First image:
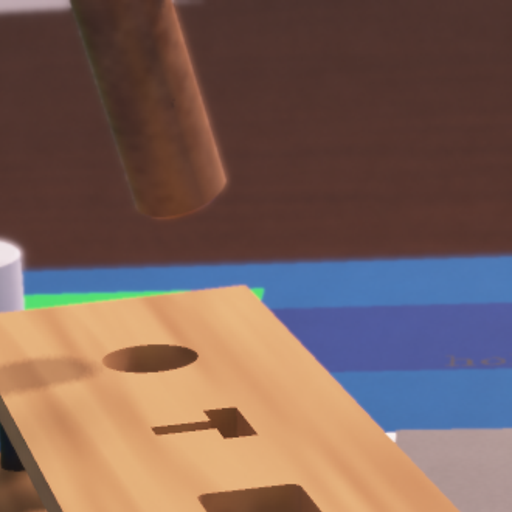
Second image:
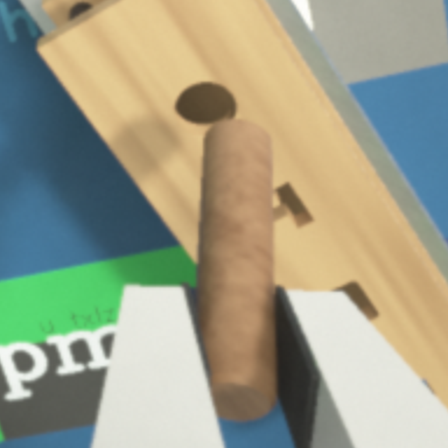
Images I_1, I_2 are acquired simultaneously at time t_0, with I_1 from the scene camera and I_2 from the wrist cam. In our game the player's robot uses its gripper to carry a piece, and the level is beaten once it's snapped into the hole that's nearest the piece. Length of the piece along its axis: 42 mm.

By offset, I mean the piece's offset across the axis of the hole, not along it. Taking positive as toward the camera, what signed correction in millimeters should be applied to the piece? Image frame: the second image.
-4 mm
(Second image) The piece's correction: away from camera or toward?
Away from the camera.
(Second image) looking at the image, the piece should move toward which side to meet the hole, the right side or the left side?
the left side
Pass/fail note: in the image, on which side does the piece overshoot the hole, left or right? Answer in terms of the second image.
Right
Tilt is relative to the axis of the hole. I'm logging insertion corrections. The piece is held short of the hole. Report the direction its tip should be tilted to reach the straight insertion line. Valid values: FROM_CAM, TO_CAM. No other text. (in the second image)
FROM_CAM
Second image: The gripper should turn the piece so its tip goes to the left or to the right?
So the tip goes to the left.
